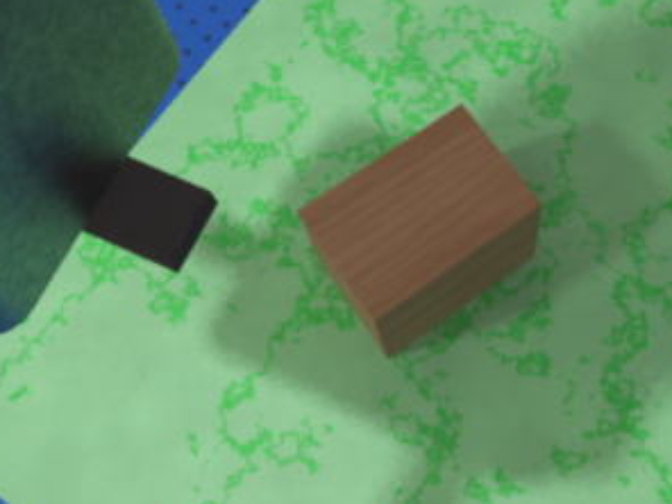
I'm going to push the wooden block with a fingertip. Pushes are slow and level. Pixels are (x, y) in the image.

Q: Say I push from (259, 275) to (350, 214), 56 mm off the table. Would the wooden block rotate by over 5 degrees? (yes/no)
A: yes

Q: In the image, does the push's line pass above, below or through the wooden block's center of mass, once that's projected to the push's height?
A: Above it

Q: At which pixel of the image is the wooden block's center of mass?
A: (423, 235)

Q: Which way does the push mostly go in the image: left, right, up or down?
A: right
